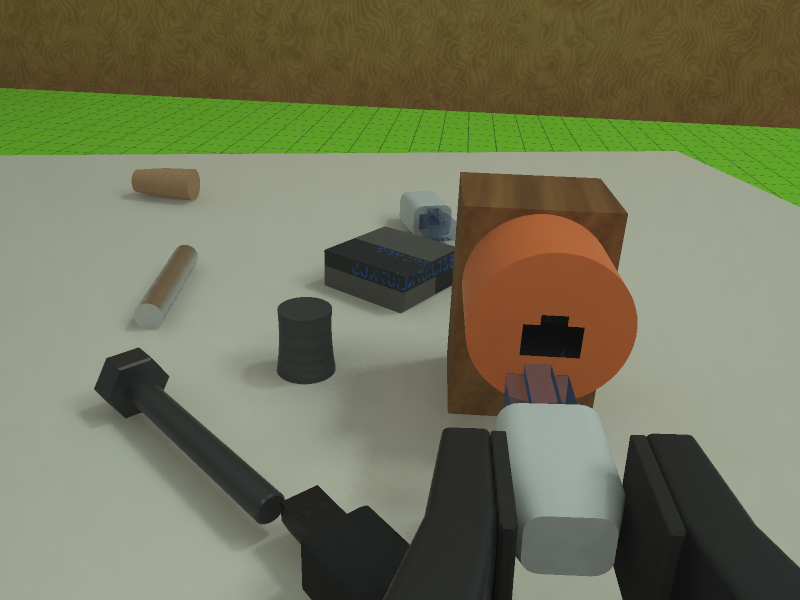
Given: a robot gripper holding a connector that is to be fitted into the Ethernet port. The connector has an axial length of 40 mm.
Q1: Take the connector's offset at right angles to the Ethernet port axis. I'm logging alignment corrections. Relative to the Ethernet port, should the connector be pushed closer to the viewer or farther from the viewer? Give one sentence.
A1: It should be pushed closer to the viewer.

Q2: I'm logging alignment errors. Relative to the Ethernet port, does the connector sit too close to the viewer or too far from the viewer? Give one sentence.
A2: It sits too far from the viewer.

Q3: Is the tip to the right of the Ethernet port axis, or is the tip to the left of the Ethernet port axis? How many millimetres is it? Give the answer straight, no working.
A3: Left, 5.2 mm

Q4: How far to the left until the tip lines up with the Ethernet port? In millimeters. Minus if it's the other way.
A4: -5.2

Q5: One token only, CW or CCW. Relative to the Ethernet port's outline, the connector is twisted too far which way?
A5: CCW

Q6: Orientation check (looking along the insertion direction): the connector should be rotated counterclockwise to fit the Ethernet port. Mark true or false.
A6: False
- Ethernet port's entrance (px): (551, 341)
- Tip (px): (535, 388)
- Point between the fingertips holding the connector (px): (560, 495)
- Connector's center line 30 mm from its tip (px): (558, 497)
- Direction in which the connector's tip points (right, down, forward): [0.07, -0.43, 0.90]
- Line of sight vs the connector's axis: 33°
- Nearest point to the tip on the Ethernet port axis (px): (559, 365)
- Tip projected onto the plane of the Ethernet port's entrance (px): (529, 363)
